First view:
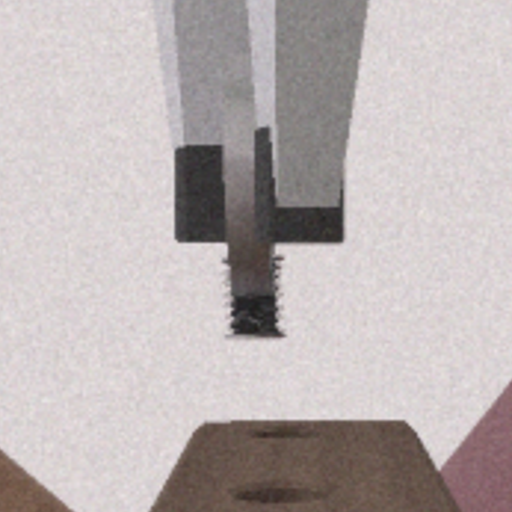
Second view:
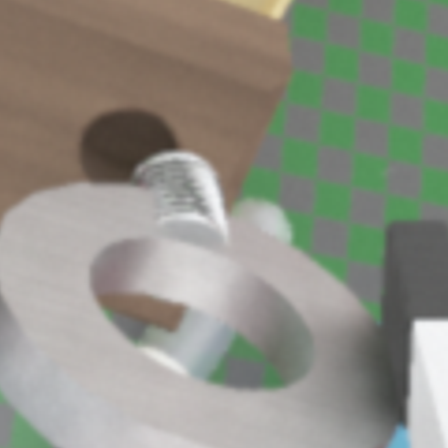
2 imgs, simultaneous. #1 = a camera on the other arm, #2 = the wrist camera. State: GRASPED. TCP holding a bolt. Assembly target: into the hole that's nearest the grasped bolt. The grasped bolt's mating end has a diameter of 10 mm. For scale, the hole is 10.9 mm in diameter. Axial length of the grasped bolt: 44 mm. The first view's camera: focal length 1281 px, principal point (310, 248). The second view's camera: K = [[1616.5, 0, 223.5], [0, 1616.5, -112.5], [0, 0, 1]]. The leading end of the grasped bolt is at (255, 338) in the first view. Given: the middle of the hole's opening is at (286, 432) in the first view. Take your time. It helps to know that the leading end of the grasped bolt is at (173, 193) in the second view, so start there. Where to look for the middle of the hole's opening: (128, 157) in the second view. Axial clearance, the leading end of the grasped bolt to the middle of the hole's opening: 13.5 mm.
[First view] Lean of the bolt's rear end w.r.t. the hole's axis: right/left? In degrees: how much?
left, 1°

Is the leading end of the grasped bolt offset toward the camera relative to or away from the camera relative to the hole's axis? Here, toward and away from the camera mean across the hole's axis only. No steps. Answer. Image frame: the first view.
away

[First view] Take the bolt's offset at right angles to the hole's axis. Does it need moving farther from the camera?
No.

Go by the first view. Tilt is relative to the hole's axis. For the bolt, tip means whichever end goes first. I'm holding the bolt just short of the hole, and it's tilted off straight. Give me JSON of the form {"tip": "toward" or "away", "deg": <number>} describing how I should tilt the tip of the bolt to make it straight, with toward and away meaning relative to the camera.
{"tip": "away", "deg": 4}

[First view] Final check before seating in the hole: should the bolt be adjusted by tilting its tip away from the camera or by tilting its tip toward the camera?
It should be adjusted by tilting its tip 4° away from the camera.
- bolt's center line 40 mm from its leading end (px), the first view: (248, 75)
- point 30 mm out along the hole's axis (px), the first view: (285, 229)
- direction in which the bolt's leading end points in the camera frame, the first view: [0.03, 1.00, -0.05]
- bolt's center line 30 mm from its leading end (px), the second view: (194, 373)
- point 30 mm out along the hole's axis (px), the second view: (115, 312)
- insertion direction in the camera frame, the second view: [-0.02, -0.32, 0.95]
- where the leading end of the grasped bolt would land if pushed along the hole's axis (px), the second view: (175, 131)
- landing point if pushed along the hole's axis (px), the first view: (255, 428)
